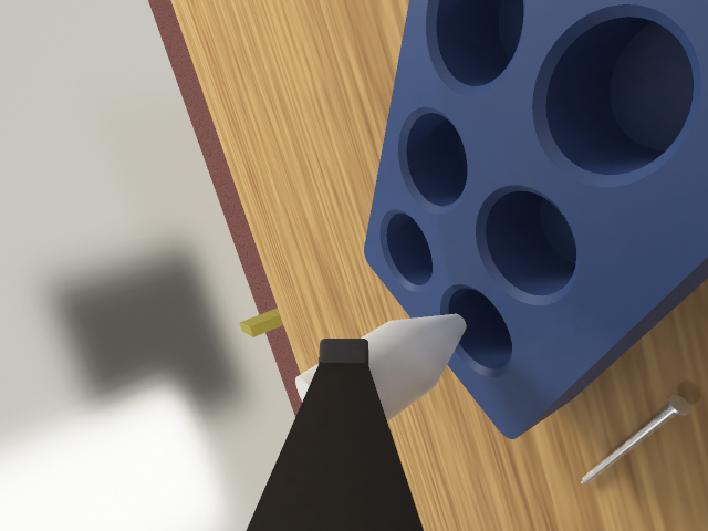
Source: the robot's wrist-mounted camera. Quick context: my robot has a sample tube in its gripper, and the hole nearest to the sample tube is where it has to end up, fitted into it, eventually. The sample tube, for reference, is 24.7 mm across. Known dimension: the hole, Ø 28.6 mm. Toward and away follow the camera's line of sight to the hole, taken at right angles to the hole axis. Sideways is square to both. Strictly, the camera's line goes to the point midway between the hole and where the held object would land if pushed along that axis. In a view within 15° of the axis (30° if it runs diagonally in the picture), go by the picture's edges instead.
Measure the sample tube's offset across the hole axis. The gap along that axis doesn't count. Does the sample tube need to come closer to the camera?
Yes.
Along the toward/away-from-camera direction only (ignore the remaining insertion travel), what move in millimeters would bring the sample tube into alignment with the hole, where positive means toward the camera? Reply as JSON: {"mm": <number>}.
{"mm": 2}
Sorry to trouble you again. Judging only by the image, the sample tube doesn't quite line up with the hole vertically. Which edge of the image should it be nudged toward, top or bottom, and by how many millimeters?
Bottom, 5 mm
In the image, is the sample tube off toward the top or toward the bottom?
Top
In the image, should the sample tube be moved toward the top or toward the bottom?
Bottom
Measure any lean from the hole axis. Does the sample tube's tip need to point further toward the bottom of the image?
Yes
